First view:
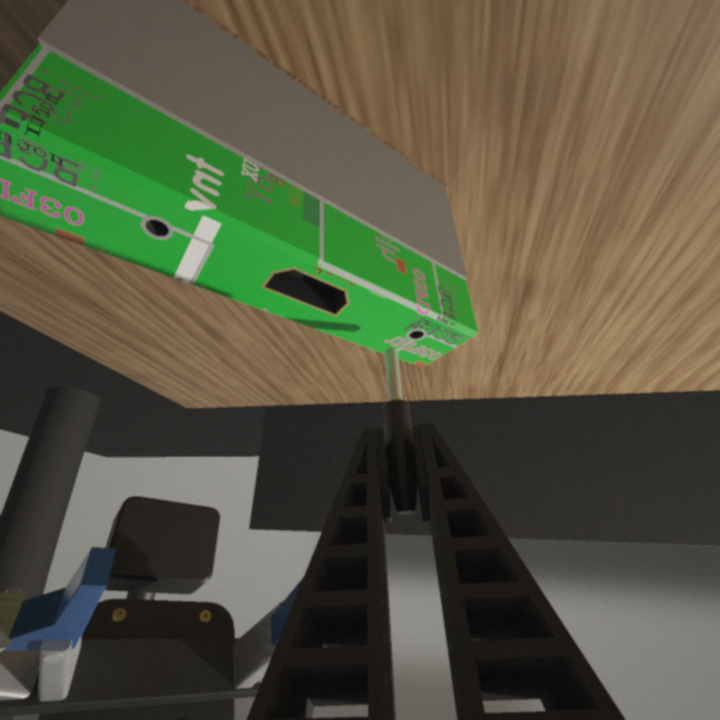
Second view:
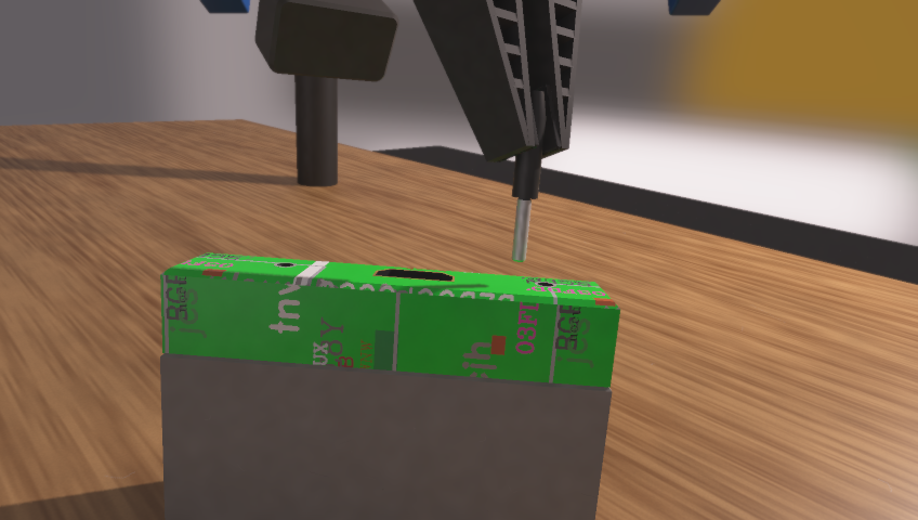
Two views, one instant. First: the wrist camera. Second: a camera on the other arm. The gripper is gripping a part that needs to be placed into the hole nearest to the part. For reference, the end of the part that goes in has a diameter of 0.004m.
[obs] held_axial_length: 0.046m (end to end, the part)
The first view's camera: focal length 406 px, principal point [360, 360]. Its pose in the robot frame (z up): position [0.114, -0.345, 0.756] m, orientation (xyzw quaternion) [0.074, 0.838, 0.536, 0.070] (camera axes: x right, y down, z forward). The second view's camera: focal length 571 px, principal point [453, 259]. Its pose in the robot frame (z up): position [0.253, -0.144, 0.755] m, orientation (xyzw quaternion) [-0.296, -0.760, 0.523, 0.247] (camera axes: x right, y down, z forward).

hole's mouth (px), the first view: [416, 334]
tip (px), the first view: [390, 350]
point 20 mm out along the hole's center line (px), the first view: [424, 391]
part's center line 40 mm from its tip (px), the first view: [403, 485]
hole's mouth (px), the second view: [545, 284]
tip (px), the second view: [518, 261]
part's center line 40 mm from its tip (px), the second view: [532, 115]
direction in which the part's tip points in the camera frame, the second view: [-0.07, 0.98, 0.20]
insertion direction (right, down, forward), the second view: [-0.07, 0.98, 0.19]
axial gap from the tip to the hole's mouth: 6.9 mm
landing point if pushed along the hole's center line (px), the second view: [516, 284]
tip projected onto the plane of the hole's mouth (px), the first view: [388, 331]
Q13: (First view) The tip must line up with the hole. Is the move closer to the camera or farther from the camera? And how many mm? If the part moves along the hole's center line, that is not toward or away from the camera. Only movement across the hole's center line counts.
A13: farther, 4.0 mm
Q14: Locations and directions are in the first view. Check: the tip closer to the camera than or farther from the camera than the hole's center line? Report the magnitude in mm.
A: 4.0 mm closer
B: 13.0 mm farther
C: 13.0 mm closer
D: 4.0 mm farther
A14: A
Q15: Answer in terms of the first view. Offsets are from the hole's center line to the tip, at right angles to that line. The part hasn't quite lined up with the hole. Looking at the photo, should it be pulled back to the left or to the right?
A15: It should be pulled back to the right.
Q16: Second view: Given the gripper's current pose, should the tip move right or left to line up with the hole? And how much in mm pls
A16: right, 8.3 mm
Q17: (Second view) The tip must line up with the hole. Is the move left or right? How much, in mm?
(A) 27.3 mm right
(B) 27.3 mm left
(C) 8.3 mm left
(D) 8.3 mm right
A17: D
